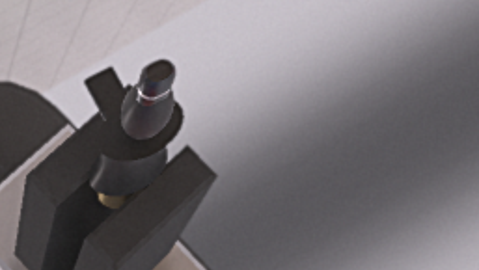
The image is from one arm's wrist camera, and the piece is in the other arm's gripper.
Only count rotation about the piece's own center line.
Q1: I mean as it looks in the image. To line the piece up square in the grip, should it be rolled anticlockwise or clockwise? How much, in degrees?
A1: anticlockwise, 15.0°

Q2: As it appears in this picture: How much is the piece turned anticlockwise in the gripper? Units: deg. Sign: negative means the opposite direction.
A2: -15.0

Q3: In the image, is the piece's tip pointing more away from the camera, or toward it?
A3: toward
